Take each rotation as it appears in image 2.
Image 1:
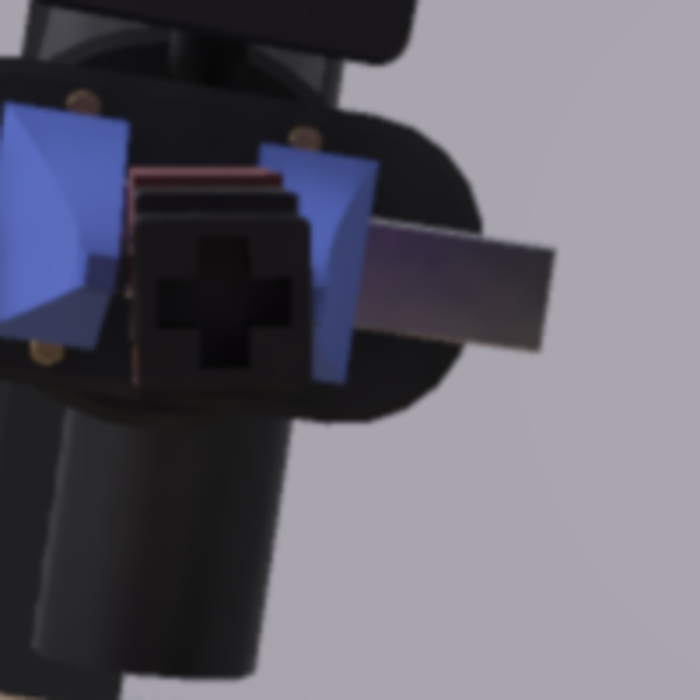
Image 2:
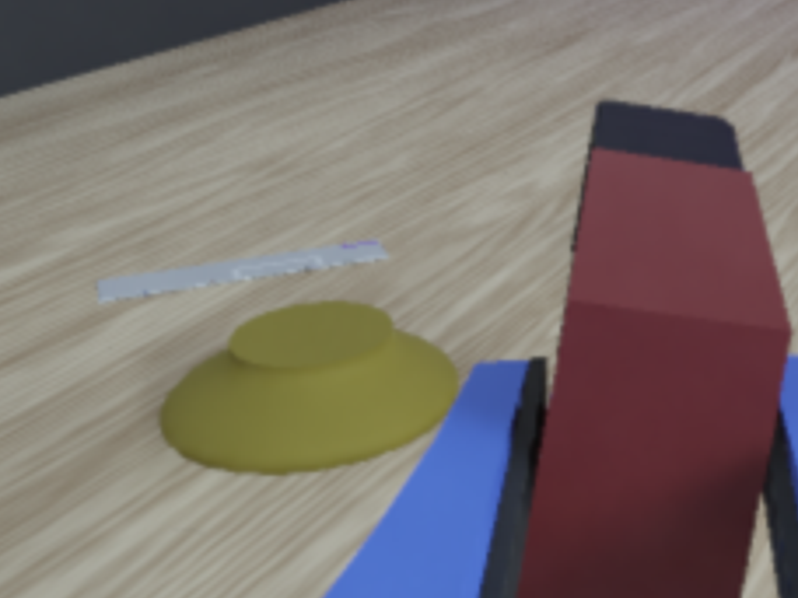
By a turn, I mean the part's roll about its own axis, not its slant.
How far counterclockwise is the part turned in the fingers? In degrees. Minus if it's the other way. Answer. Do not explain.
-9
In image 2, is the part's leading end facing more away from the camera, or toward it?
Away
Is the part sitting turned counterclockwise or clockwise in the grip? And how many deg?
Clockwise, 9°
